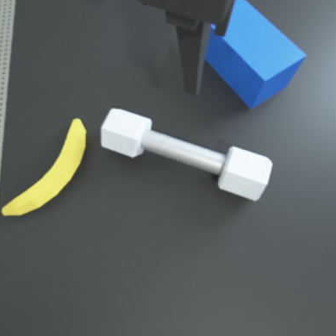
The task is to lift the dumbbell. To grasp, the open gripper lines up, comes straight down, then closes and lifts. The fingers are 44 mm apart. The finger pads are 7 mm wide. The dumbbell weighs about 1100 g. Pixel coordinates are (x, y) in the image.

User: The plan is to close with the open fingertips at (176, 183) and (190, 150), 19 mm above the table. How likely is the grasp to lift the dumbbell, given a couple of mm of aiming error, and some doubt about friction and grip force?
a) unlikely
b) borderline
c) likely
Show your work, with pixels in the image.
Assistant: Way in: a finger hits the dumbbell at (194, 146).
Answer: a
